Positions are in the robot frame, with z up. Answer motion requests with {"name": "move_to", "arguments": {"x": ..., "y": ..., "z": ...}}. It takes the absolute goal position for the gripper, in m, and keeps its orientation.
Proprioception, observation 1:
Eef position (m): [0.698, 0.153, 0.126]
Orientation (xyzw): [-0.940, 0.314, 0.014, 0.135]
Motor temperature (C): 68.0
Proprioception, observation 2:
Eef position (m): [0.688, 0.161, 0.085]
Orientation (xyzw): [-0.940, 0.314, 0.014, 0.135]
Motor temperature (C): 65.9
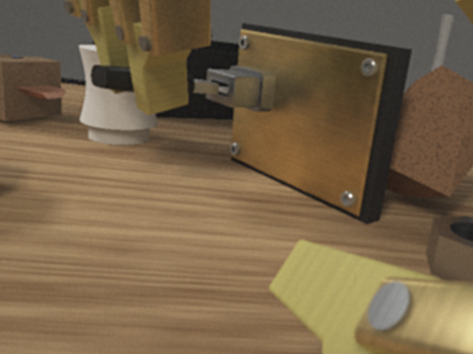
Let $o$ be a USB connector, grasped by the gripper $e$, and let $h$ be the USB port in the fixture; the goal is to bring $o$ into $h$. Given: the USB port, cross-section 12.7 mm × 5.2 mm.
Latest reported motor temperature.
65.9 C
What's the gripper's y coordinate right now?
0.161 m
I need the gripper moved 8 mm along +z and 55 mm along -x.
{"name": "move_to", "arguments": {"x": 0.633, "y": 0.161, "z": 0.093}}
